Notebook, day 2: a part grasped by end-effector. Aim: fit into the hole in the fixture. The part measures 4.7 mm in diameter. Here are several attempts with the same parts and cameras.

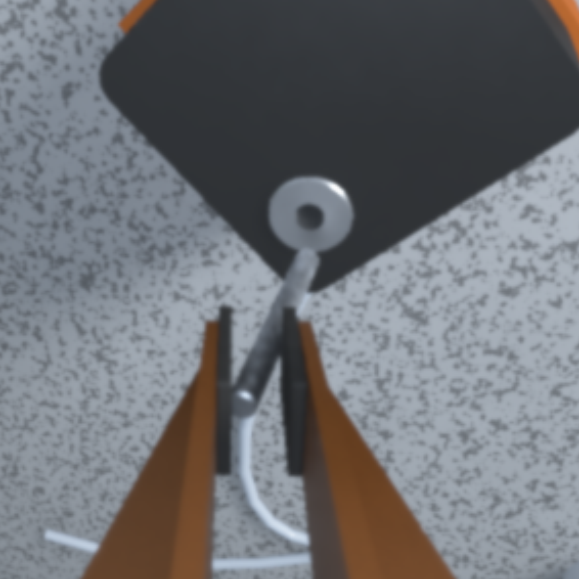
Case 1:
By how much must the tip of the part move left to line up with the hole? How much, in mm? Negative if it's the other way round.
1.4
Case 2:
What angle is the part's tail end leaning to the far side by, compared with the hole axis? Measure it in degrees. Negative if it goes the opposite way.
-7
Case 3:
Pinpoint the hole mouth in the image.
[309, 217]
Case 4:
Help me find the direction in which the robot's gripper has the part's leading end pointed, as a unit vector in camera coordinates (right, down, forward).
[0.27, -0.50, 0.82]

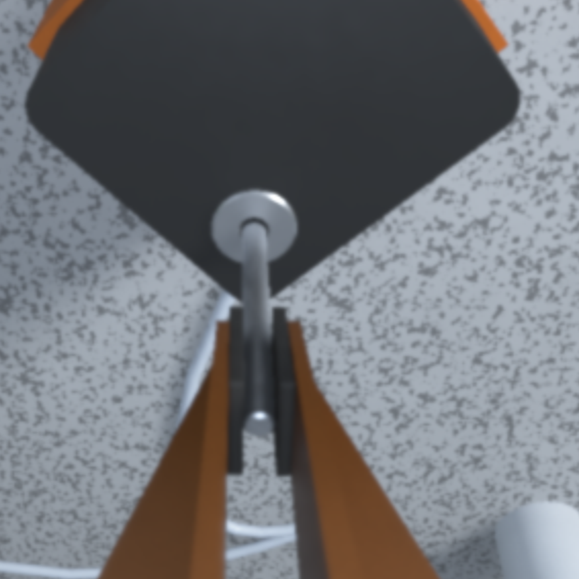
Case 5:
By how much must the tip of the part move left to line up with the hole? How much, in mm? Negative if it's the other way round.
0.0
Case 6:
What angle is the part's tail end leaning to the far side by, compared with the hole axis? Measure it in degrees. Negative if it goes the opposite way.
0
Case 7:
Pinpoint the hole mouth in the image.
[253, 230]
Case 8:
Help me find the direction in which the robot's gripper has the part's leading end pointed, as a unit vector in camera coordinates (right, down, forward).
[0.02, -0.66, 0.76]

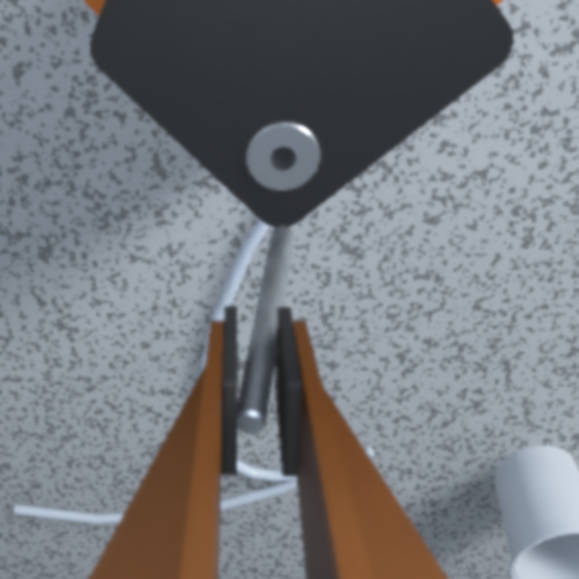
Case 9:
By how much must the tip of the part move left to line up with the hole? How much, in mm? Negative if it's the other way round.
-1.3
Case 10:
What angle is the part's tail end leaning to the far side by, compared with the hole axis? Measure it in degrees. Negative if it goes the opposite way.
-1
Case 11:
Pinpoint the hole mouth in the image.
[283, 158]
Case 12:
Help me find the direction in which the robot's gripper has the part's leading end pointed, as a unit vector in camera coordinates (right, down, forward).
[0.15, -0.64, 0.76]

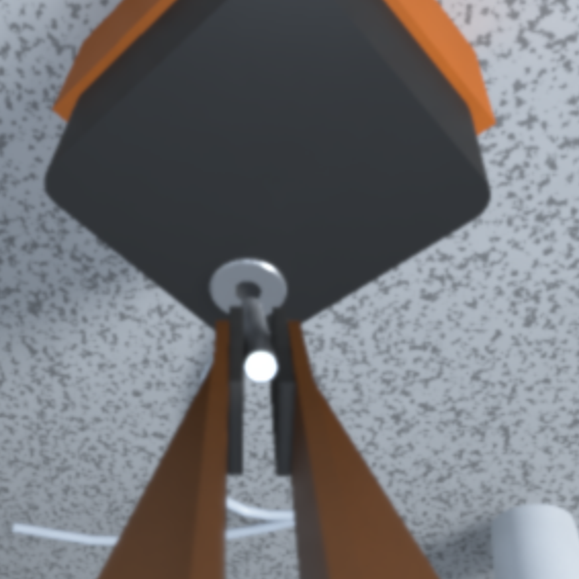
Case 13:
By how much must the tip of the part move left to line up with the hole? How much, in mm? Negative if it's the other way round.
0.9
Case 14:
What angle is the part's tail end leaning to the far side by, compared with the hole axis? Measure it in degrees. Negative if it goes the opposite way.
-33
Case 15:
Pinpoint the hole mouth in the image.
[247, 291]
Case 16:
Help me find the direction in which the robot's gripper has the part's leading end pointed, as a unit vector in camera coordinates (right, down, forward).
[0.01, -0.21, 0.98]

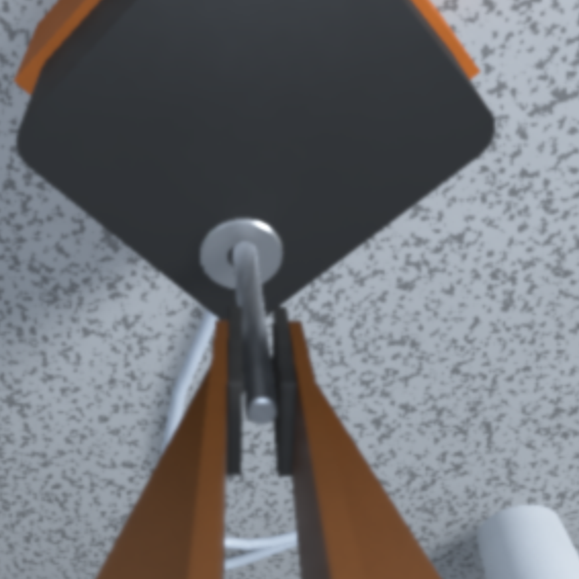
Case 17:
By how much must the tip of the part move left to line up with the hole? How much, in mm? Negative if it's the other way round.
0.7
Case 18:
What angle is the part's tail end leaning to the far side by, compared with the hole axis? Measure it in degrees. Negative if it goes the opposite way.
-7
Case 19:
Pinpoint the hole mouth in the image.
[241, 256]
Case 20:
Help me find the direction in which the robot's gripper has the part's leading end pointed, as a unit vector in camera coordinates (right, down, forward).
[-0.03, -0.55, 0.83]

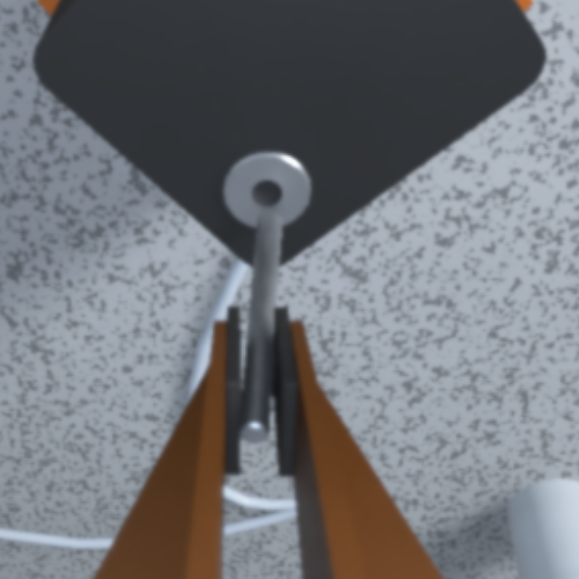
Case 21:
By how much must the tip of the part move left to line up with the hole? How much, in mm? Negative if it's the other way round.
0.5
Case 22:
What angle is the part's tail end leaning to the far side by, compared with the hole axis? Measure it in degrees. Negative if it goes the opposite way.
4
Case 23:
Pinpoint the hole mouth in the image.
[266, 193]
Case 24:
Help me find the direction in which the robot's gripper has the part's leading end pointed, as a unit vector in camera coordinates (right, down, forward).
[0.09, -0.72, 0.69]

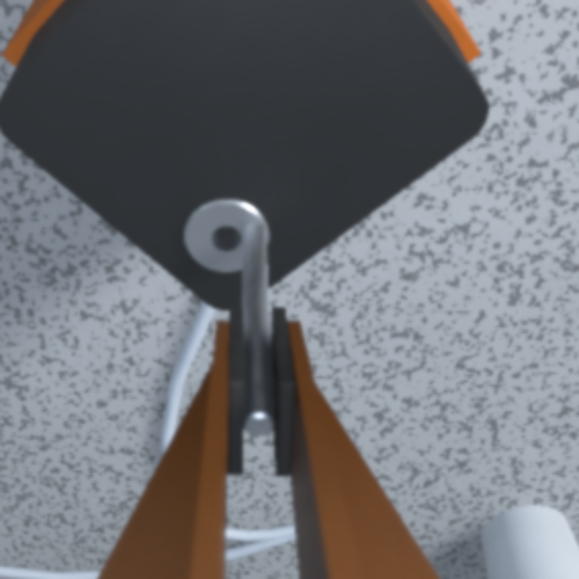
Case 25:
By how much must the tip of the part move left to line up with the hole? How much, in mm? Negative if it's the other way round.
5.4
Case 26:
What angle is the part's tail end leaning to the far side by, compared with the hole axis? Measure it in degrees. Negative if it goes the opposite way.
0
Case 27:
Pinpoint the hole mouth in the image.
[226, 238]
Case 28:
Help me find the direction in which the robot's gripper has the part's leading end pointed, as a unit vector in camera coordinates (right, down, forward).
[0.02, -0.66, 0.76]
